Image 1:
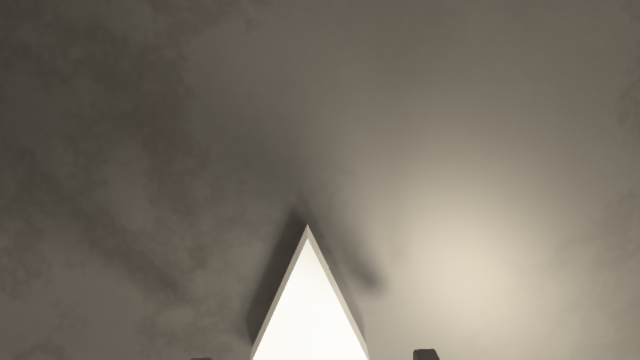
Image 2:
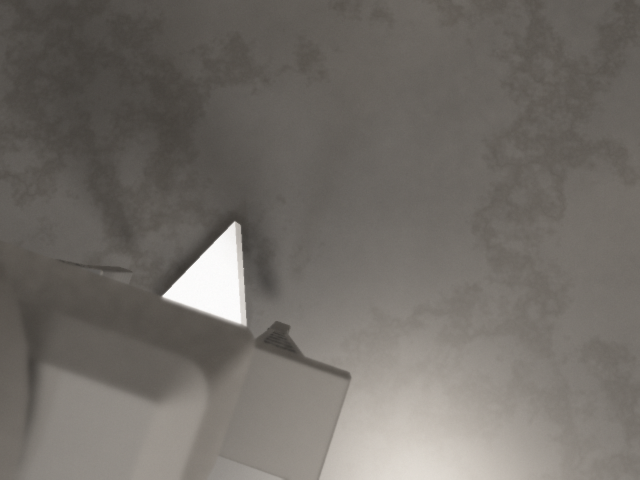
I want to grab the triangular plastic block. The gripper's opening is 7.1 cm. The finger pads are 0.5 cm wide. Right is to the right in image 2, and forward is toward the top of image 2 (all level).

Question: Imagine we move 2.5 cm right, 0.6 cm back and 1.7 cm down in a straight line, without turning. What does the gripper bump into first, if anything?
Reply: The triangular plastic block
